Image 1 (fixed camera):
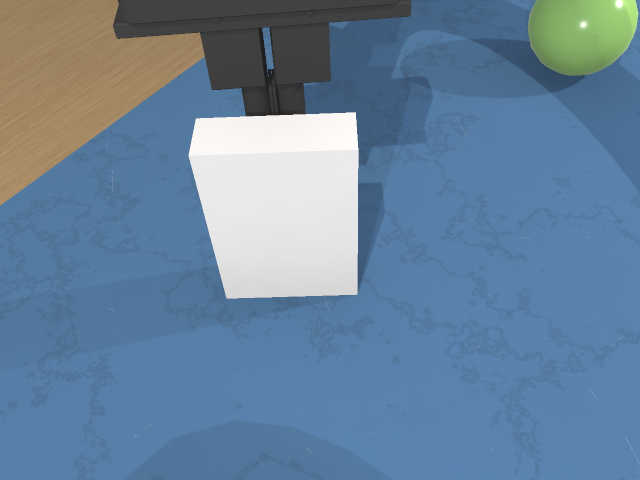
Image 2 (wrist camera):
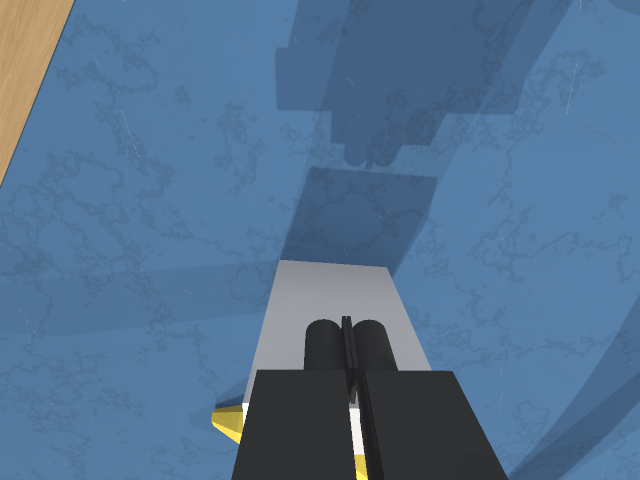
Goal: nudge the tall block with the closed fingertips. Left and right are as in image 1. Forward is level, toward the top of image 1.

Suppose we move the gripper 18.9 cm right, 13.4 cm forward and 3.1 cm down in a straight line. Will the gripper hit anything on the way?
Yes.
